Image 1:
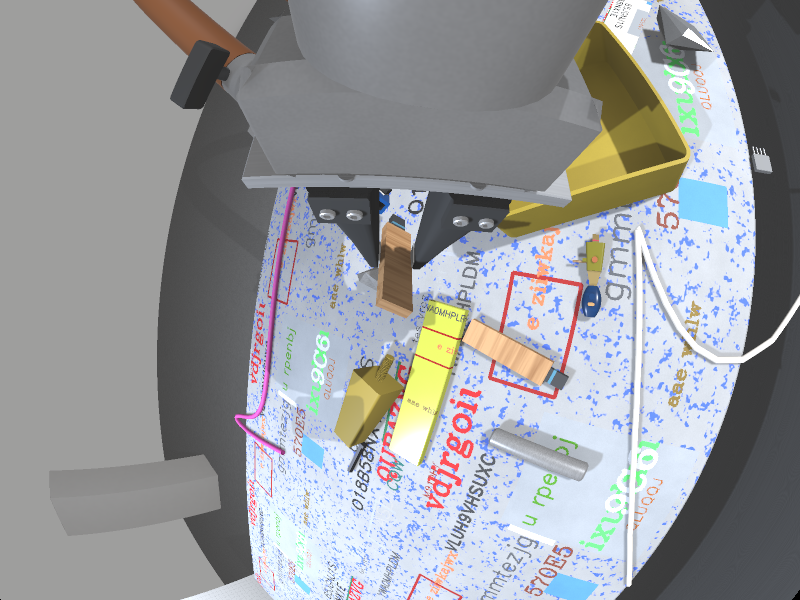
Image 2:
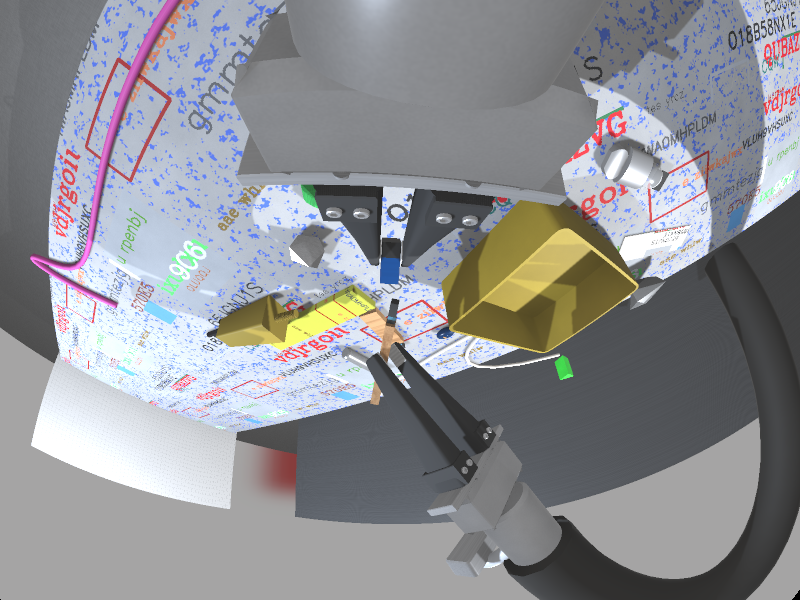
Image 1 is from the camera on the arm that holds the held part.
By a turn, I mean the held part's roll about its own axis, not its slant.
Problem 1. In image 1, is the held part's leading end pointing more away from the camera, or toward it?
away

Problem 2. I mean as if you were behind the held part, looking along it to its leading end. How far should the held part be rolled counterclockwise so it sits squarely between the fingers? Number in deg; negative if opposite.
29.0
